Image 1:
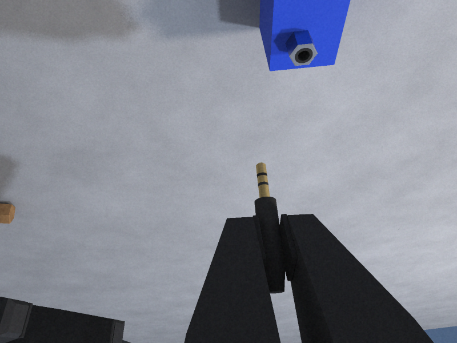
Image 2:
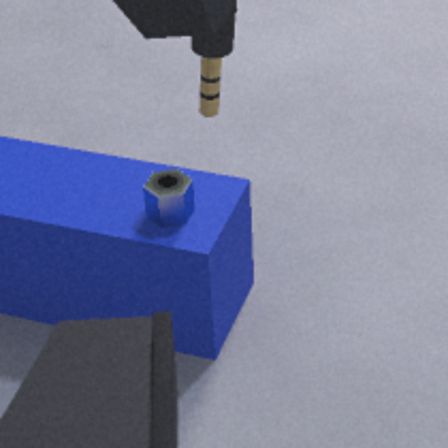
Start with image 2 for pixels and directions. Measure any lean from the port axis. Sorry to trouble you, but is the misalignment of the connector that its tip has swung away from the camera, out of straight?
Yes
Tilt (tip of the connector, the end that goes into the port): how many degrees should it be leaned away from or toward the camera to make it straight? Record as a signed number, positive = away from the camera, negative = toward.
-4°
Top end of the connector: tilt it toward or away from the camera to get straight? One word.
away
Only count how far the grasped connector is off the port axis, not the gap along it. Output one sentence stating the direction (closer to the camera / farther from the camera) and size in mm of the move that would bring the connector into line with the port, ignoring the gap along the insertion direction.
Move it 25.4 mm farther from the camera.
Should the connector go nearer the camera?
No
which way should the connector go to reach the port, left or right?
left
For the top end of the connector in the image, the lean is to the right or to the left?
right
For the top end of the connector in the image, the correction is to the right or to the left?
left
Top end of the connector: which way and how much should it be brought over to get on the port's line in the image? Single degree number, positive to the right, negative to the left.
-5°
